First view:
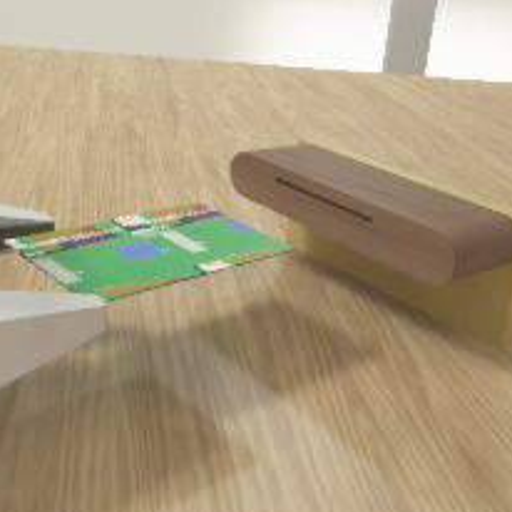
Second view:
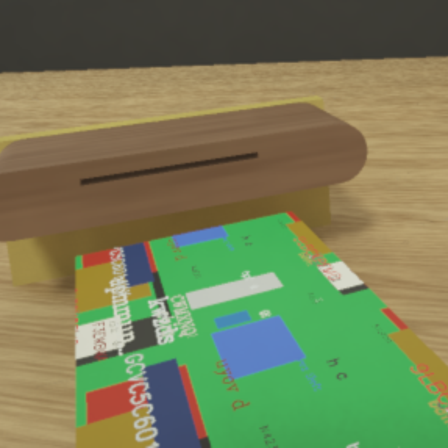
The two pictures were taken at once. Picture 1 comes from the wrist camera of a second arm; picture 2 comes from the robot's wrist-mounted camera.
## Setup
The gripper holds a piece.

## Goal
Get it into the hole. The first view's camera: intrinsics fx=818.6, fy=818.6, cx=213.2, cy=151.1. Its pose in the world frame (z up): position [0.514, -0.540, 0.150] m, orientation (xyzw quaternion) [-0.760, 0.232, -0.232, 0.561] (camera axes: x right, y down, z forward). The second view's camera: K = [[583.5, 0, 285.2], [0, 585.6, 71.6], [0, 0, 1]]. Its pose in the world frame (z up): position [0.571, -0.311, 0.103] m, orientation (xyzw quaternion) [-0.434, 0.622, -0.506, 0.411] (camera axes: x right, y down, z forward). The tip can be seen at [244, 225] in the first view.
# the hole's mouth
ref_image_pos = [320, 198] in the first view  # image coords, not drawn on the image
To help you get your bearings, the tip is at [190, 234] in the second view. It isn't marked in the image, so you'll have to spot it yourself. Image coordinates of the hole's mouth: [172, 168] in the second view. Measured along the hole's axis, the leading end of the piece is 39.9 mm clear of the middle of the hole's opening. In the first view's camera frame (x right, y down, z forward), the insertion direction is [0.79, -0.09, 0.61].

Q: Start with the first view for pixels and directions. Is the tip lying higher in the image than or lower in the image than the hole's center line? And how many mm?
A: 5 mm lower

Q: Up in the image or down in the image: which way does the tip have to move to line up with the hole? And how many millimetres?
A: 5 mm up

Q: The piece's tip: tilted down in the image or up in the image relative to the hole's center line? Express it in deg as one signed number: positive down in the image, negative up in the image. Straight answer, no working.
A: -1

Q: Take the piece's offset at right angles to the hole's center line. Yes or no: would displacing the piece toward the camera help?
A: Yes

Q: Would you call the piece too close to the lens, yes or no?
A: No

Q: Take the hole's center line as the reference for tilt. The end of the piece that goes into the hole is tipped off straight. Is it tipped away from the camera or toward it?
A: away

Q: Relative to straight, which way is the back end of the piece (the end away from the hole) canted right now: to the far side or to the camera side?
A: Camera side

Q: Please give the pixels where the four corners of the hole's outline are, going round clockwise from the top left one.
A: [276, 177], [371, 218], [370, 222], [276, 181]

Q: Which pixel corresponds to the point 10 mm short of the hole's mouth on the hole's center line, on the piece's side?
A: [303, 201]

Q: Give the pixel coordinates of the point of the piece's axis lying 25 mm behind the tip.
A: [193, 236]

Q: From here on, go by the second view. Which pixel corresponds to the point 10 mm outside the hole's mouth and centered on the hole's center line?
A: [176, 177]

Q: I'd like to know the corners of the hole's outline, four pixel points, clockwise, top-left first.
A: [81, 179], [256, 152], [257, 158], [82, 185]

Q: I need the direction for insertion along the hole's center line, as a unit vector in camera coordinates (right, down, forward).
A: [-0.29, -0.12, 0.95]

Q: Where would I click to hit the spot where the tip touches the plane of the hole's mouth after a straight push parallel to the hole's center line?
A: [173, 184]

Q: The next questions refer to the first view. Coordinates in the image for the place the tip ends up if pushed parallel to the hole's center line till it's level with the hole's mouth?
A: [318, 210]

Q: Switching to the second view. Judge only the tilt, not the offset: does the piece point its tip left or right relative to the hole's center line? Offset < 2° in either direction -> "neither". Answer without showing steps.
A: left

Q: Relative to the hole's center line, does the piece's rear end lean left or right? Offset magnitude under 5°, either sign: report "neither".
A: neither
